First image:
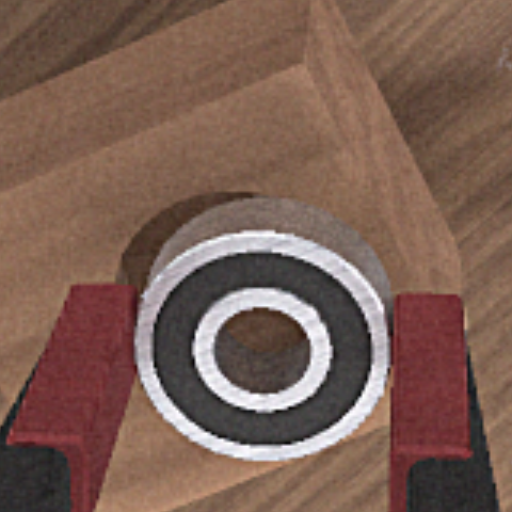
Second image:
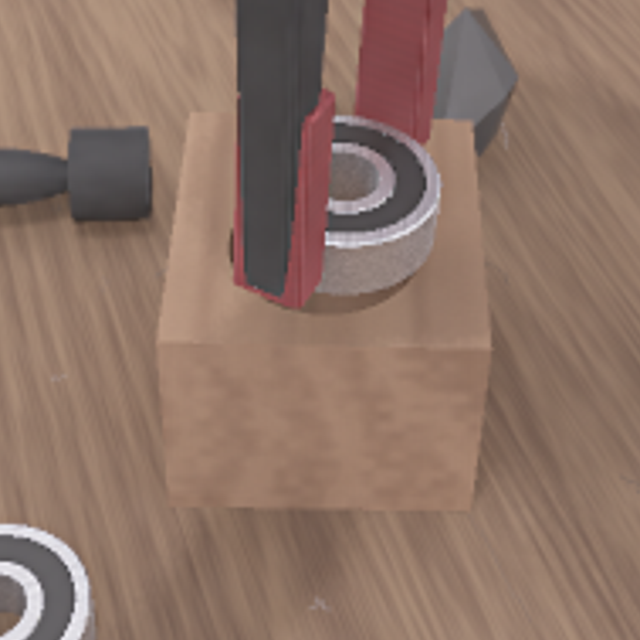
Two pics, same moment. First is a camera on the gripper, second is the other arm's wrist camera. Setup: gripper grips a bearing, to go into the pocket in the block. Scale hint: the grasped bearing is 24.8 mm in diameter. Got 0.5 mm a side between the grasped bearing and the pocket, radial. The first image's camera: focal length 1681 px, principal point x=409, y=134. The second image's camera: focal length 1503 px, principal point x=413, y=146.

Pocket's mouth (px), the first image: x=236, y=301
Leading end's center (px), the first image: x=269, y=310
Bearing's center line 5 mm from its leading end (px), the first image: x=265, y=335
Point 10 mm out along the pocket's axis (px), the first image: x=228, y=350
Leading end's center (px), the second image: x=338, y=225
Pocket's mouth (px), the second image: x=325, y=245
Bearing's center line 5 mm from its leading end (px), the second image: x=340, y=195
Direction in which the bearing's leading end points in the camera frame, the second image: [-0.09, 0.77, 0.63]
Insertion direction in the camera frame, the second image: [-0.06, 0.77, 0.63]
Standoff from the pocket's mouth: 8.5 mm
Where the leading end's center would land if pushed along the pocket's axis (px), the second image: x=336, y=273
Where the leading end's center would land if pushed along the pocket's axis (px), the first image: x=274, y=270
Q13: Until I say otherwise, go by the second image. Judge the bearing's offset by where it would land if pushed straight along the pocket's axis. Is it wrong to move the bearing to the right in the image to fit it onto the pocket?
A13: Yes
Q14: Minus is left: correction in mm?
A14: -1.7 mm
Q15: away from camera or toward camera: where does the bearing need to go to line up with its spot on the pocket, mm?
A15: away from camera, 5.2 mm
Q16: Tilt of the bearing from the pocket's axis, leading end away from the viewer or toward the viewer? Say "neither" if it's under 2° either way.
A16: neither
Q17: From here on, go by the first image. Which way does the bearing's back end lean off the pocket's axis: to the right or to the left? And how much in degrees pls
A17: Left, 1°
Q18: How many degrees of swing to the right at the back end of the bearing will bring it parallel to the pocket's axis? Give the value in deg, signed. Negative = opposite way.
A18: 1
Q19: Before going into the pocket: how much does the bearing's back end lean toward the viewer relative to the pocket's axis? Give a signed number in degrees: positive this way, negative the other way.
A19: 2
